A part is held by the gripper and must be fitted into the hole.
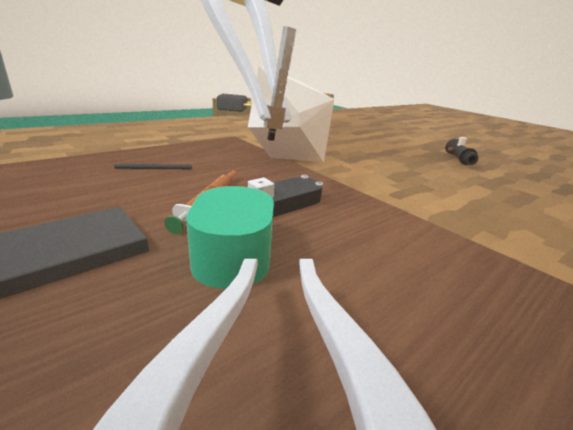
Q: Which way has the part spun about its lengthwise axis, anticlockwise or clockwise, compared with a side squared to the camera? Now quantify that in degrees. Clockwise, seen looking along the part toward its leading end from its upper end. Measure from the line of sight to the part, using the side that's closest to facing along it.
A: Can't tell exactly from this view: probably between 30° clockwise and 42° anticlockwise. I'd look again from closer, or from another side.

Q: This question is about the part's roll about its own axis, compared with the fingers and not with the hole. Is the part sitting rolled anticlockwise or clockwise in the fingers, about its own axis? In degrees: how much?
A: Hard to tell from this view: somewhere between 49° clockwise and 23° anticlockwise. I'd look again from closer, or from another side.

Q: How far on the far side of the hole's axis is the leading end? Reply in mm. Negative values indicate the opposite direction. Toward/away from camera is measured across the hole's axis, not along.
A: -5

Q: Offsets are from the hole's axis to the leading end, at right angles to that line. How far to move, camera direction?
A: 5 mm away from the camera.

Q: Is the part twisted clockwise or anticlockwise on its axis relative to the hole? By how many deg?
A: Hard to tell from this view: somewhere between 28° clockwise and 44° anticlockwise. A closer look or another angle would help.

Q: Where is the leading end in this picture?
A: [270, 140]

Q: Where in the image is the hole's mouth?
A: [261, 182]

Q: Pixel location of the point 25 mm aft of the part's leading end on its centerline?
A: [278, 95]

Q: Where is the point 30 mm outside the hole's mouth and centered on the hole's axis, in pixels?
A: [262, 135]

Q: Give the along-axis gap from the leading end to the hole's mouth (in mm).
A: 29

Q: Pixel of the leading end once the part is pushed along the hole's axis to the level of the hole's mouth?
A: [268, 185]

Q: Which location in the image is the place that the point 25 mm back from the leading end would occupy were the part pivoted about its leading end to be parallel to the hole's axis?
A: [272, 95]
